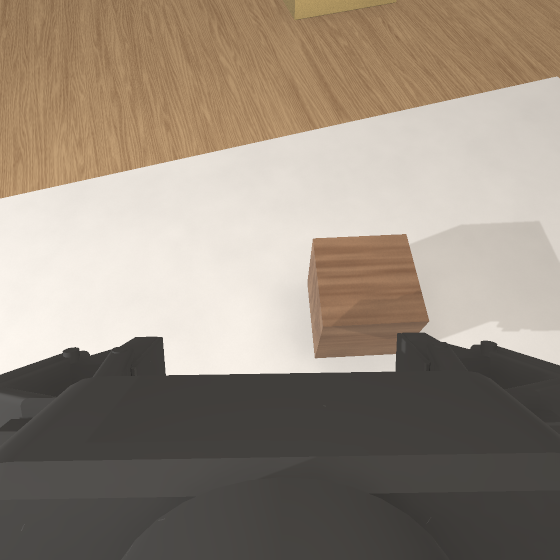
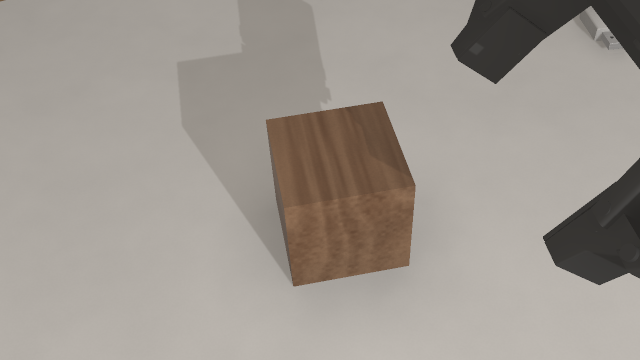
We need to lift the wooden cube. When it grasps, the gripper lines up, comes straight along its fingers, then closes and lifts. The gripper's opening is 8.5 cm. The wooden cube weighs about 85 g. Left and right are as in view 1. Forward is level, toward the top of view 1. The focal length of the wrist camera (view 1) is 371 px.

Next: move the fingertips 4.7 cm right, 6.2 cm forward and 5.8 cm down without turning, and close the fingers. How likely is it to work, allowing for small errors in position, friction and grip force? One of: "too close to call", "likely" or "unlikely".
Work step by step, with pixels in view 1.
Open fingertips: [289, 287] and [433, 284]
Their height above the table: 2.9 cm
Way in: clear.
The fingers overlap it by 4.0 cm from their tips.
Width at the pads: 5.3 cm
Once gripped, the pads press on it about 5° from head-on.
Weight: about 85 g
Center of mass: [358, 299]
The pads can hold that.
Answer: likely
